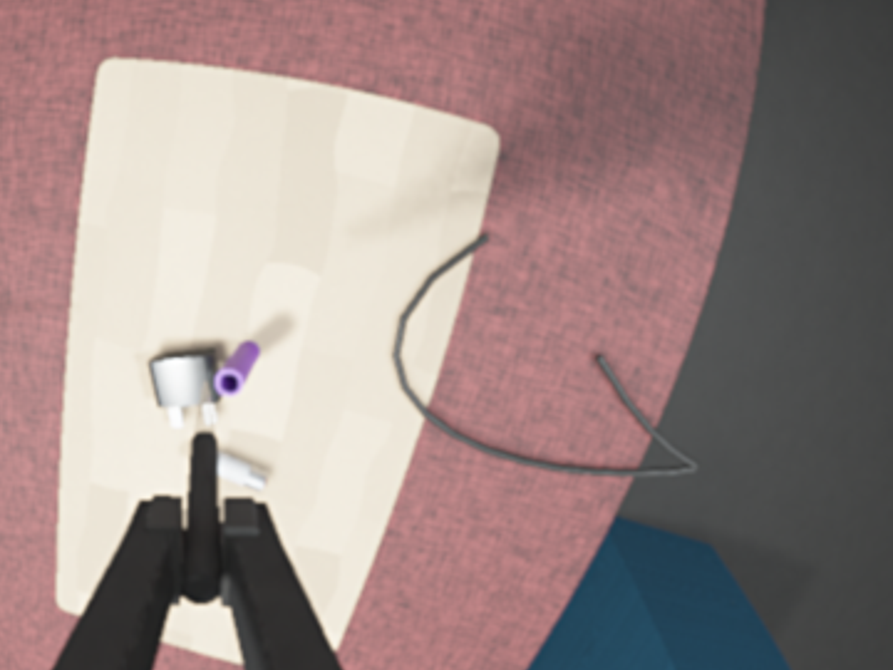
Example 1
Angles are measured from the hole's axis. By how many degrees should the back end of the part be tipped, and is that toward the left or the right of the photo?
13°, toward the left.
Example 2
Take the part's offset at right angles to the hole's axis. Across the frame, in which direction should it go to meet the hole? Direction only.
left
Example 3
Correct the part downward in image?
Yes
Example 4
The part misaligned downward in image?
No
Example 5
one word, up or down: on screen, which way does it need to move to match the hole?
down
